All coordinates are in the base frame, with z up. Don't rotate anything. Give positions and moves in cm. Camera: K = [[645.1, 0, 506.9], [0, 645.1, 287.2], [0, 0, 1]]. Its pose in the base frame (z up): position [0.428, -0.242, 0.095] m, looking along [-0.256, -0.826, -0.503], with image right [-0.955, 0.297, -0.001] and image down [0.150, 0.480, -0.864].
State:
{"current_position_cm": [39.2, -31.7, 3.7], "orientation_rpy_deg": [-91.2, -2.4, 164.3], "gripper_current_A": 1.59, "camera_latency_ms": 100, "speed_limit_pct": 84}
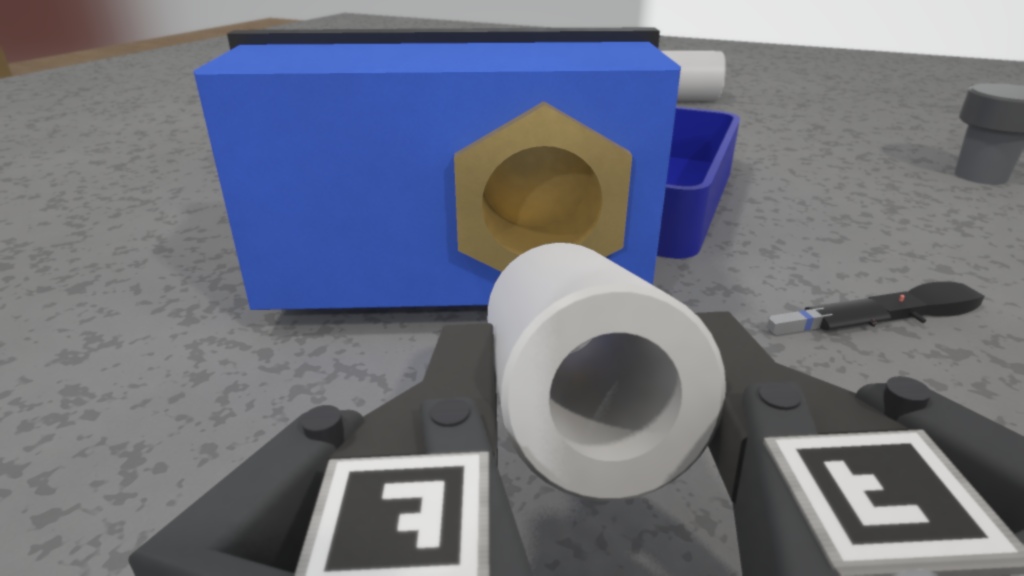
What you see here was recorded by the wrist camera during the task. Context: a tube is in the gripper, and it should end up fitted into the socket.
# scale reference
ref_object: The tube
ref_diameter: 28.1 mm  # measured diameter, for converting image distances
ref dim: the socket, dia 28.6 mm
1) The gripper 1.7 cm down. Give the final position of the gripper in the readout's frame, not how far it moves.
[39.2, -31.7, 2.0]
